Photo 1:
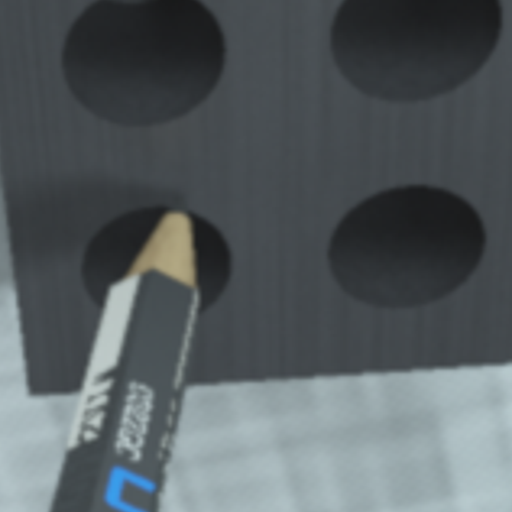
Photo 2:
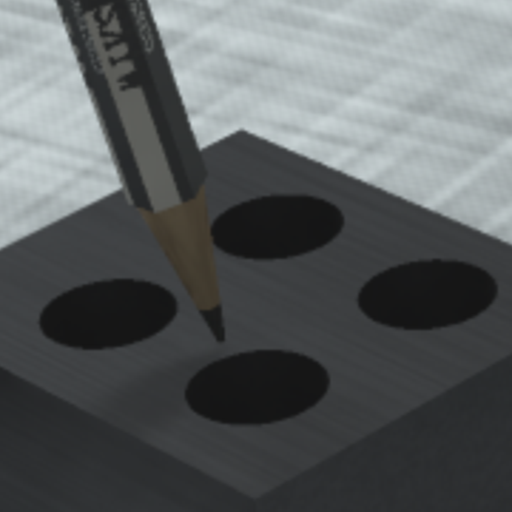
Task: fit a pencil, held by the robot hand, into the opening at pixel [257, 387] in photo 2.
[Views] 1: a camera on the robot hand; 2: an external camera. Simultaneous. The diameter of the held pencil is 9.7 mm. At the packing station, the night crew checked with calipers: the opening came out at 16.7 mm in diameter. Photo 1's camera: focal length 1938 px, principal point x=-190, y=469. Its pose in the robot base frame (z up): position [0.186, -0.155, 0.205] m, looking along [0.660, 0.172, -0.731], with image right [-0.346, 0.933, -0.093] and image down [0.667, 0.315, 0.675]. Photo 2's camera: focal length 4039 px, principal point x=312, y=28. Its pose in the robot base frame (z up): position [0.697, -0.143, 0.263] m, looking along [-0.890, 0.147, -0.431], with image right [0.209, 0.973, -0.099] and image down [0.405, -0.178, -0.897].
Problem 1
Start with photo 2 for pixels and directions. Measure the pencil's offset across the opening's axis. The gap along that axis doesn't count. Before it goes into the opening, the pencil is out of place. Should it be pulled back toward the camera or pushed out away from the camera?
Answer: Pulled back

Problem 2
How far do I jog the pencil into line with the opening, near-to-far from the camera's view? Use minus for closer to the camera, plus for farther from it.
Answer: -9.7 mm

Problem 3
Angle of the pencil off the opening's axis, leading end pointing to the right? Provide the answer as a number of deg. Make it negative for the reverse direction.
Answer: +10

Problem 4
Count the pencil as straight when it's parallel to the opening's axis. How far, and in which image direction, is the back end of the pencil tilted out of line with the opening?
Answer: 10° to the left

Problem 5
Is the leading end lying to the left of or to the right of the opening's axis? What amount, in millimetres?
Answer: 3.4 mm left

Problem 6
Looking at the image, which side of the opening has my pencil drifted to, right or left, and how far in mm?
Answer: Left, 3.4 mm
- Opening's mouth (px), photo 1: x=156, y=267
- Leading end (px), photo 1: x=182, y=199
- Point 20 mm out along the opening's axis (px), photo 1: x=163, y=382
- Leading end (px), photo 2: x=221, y=340
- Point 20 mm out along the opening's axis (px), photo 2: x=238, y=234
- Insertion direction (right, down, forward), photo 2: [0.10, 0.90, 0.43]
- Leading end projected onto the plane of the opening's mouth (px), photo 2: x=222, y=348
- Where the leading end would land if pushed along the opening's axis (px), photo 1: x=181, y=193

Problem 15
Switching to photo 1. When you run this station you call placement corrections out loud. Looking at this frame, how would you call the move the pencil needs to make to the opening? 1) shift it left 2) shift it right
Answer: 1
